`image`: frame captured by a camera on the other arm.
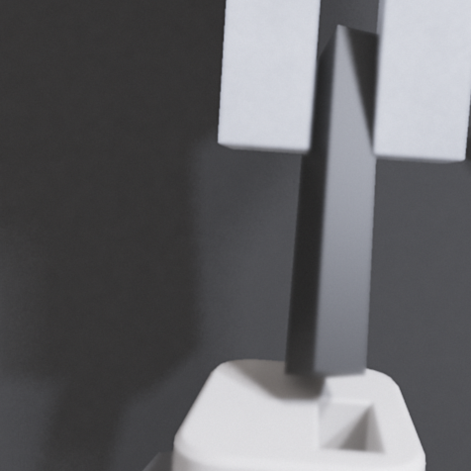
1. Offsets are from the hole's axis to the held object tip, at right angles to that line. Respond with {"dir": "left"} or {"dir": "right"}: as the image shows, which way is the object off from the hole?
{"dir": "left"}
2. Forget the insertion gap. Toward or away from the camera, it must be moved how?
Toward the camera
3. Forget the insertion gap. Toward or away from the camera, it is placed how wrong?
Too far away from the camera
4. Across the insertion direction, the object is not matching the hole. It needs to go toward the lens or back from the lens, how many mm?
Toward the lens, 8.6 mm.
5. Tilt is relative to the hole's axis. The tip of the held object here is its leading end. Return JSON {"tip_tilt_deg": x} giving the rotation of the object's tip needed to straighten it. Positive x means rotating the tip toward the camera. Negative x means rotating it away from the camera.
{"tip_tilt_deg": -20}
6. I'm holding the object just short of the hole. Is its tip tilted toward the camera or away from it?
Toward the camera.
